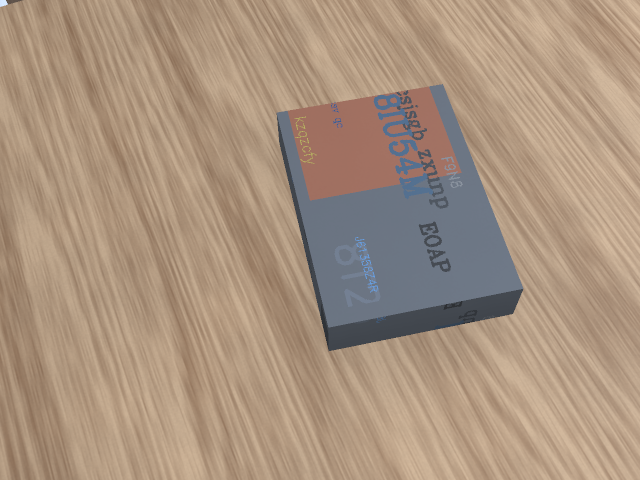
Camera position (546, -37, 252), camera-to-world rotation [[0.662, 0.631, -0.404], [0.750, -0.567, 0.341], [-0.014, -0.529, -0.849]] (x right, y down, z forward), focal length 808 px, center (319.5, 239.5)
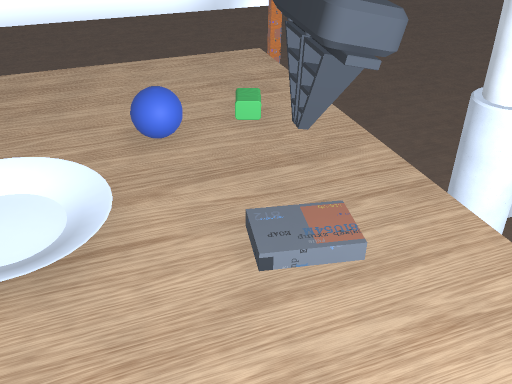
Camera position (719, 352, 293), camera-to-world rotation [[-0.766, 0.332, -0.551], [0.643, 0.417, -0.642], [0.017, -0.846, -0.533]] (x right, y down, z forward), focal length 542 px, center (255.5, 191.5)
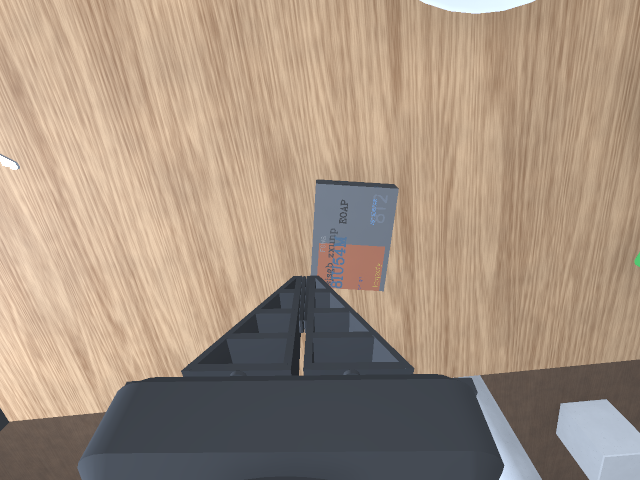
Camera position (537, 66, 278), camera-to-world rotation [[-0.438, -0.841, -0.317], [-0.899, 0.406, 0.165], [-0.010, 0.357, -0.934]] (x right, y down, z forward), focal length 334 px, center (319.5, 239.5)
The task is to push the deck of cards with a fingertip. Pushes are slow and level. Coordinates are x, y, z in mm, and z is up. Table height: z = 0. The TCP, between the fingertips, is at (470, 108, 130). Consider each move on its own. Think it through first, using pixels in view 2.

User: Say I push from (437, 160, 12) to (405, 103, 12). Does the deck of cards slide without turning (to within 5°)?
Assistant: Center of mass: (303, 233)
Path: (367, 273) to (340, 225)
Looking along the push, its line passes 35 mm right of the center of mass.
Pushing on the right turns it counterclockwise.
Answer: No

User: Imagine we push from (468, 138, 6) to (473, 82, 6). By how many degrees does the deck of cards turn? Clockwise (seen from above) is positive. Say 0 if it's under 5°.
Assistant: Center of mass: (303, 233)
Path: (318, 280) to (267, 248)
Looking along the push, its line passes 35 mm left of the center of mass.
Pushing on the left turns it clockwise.
Answer: 33
